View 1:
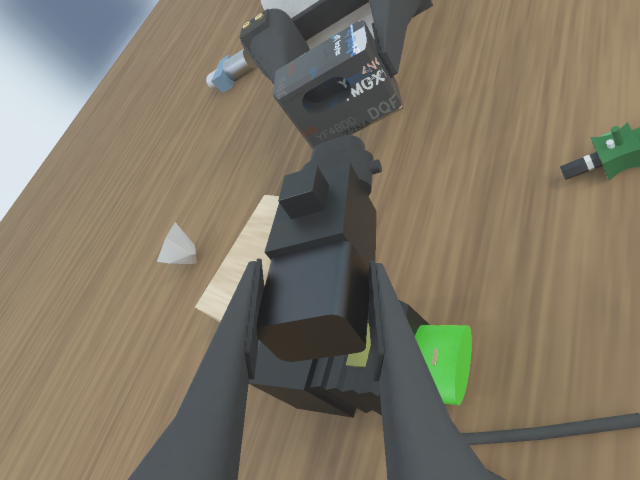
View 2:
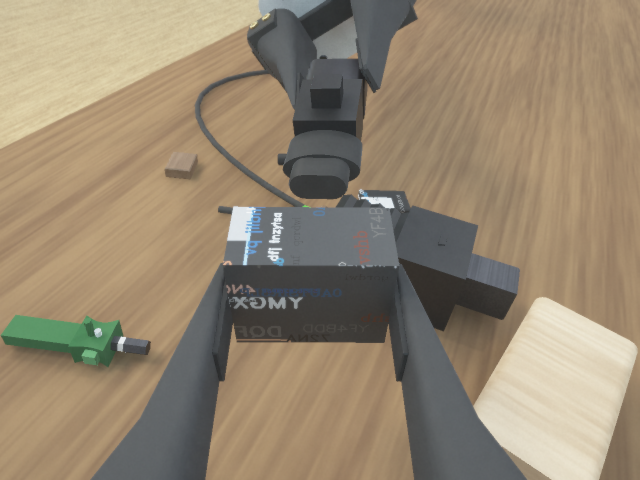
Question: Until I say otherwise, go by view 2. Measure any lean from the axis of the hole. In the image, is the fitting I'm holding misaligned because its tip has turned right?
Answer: No

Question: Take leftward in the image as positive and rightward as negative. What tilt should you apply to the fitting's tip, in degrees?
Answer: -7°

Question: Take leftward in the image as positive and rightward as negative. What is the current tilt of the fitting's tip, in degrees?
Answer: 7°

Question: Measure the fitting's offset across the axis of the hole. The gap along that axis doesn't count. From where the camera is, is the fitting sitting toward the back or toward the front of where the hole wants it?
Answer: back

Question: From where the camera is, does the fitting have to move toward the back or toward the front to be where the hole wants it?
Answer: front
